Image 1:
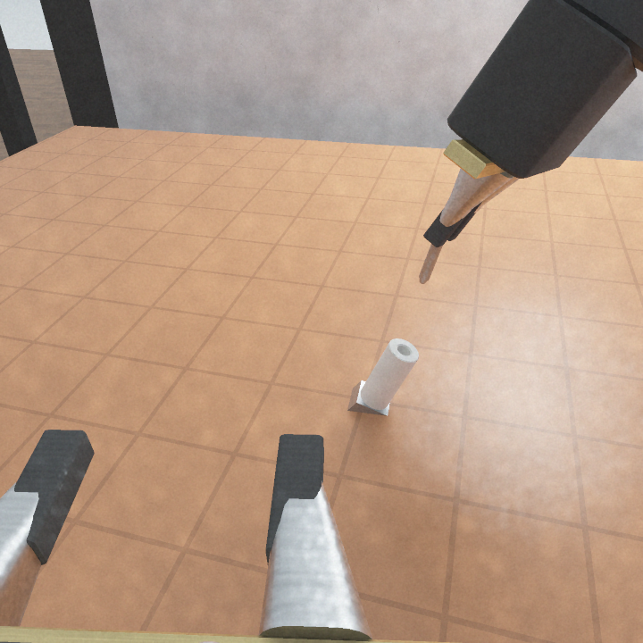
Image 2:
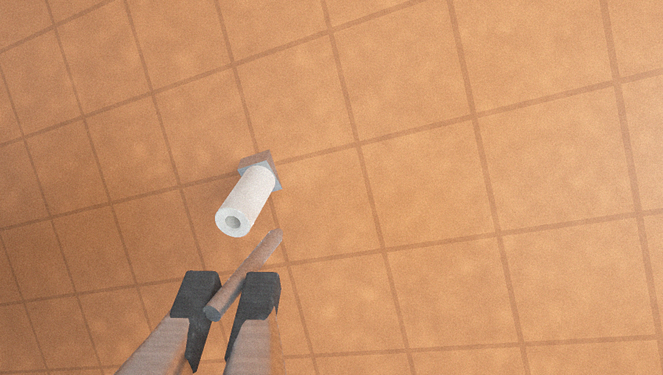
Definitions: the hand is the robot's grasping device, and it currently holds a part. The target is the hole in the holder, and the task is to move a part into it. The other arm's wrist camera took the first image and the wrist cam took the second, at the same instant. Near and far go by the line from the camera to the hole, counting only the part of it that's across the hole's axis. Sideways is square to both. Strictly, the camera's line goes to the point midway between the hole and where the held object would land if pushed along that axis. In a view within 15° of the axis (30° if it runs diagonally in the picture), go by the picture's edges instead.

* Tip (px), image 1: (422, 282)
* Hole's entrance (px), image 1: (404, 349)
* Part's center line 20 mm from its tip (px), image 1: (434, 249)
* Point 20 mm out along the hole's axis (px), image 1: (423, 319)
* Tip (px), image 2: (279, 231)
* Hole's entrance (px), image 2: (232, 223)
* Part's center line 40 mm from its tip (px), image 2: (217, 307)
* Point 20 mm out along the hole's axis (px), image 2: (212, 254)
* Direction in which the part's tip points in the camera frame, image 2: [0.31, -0.42, 0.85]
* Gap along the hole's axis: 19.6 mm
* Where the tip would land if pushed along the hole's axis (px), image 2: (293, 200)
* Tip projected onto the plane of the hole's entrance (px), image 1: (405, 311)
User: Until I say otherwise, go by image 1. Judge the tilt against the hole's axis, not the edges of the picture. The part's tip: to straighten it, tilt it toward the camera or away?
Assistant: Toward, by 7°.
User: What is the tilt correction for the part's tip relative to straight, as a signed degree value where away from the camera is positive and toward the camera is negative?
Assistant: -7°
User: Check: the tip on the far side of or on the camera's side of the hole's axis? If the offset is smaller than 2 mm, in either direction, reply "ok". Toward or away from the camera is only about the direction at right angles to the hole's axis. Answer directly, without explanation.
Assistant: Far side
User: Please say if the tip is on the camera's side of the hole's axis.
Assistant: No
